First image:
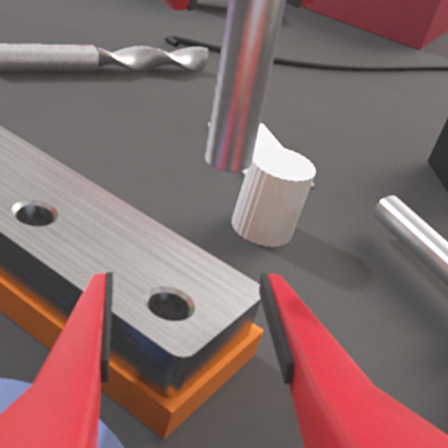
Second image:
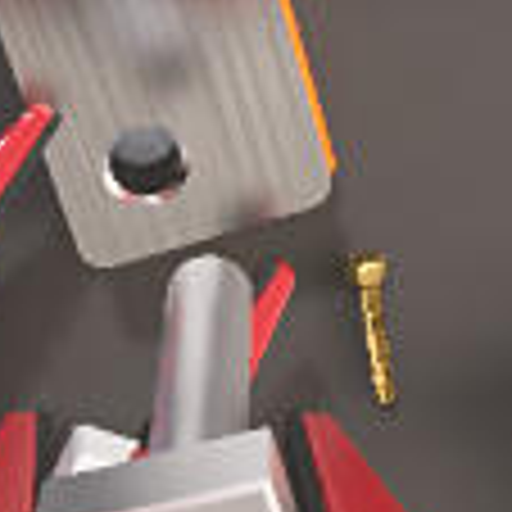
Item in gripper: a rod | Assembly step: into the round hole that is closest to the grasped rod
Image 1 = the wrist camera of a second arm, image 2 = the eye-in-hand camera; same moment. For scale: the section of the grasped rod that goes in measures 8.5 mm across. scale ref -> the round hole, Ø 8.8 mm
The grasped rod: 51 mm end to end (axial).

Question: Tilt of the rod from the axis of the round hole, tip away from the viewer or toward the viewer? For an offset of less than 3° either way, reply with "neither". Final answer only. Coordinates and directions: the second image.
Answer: neither
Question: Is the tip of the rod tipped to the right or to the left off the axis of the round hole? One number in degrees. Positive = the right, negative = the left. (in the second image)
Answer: +7
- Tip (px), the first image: [228, 161]
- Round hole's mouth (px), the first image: [169, 303]
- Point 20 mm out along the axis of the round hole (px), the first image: [191, 222]
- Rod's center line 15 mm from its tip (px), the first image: [241, 85]
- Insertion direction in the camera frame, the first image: [-0.17, 0.81, 0.56]
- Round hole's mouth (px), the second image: [145, 165]
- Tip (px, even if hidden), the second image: [209, 291]
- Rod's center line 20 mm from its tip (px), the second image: [202, 393]
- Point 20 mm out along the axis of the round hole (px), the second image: [155, 238]
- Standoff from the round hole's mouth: 32.4 mm
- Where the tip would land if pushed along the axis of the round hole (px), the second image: [186, 164]
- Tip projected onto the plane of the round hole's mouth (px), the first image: [188, 297]
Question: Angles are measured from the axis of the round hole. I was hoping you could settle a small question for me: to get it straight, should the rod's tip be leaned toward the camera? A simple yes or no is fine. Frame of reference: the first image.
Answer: Yes
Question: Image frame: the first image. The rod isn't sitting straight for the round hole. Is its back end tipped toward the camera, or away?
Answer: Toward
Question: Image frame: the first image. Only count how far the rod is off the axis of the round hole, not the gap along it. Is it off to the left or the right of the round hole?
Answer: right
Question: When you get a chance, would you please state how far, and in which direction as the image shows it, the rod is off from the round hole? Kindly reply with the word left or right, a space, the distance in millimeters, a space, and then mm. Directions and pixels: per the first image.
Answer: right 3.3 mm
